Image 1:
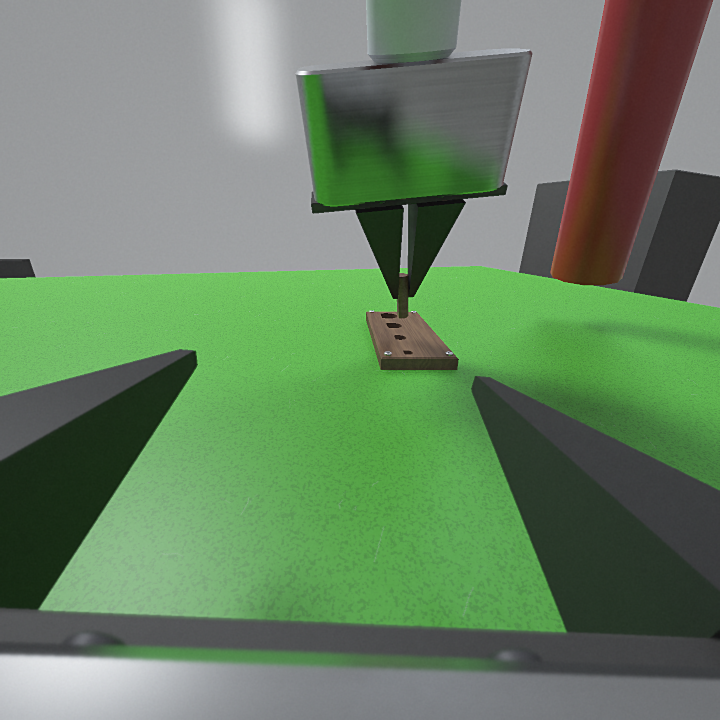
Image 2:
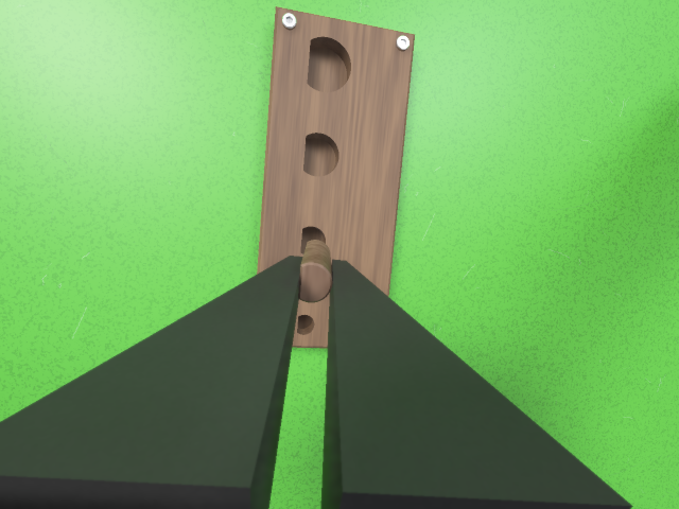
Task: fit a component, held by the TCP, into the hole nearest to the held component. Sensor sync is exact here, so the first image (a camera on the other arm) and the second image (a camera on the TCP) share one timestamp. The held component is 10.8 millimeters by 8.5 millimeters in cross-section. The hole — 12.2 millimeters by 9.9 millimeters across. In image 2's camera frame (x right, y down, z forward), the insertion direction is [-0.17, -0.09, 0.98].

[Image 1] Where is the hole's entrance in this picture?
[399, 337]
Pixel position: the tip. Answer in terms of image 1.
[401, 316]
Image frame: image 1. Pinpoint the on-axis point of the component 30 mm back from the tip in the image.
[401, 279]
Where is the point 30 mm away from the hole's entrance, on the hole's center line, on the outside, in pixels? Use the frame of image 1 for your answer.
[401, 301]
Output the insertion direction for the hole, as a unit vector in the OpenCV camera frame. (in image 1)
[-0.03, 0.92, 0.38]
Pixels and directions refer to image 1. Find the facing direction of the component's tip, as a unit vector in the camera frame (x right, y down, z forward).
[0.08, 0.85, 0.51]
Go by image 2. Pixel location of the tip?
[315, 254]
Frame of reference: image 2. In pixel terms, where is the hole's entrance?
[310, 241]
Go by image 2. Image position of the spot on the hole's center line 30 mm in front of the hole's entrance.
[319, 246]
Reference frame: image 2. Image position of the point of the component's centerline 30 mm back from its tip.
[311, 279]
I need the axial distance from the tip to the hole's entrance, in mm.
19.2 mm
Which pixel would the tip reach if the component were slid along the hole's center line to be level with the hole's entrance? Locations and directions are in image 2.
[310, 250]
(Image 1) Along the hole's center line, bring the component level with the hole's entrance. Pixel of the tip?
[399, 338]
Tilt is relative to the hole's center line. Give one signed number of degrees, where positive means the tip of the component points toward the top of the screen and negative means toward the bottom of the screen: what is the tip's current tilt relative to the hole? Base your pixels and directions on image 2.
7
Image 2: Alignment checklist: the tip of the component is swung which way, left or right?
right
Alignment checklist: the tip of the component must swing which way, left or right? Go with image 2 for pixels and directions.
left
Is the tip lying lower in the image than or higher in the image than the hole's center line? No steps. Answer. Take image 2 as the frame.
Lower
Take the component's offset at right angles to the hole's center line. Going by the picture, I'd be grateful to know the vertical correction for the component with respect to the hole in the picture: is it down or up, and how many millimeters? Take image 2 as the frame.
Up, 3.7 mm
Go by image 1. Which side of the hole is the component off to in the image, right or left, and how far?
Right, 0.8 mm
